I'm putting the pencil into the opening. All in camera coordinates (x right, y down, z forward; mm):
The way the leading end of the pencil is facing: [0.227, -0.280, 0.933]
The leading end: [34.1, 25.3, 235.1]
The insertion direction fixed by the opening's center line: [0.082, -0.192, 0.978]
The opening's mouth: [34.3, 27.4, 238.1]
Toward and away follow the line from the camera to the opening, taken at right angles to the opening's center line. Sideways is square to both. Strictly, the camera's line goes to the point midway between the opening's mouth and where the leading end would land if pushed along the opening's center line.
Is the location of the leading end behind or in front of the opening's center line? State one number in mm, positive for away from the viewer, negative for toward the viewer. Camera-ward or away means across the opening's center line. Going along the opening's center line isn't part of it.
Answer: -2.6
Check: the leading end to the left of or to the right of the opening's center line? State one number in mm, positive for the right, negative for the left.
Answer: 0.5
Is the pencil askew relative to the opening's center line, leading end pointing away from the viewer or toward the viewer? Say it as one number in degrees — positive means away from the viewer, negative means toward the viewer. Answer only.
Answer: -4
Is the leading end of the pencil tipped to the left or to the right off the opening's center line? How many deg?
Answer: 9° right
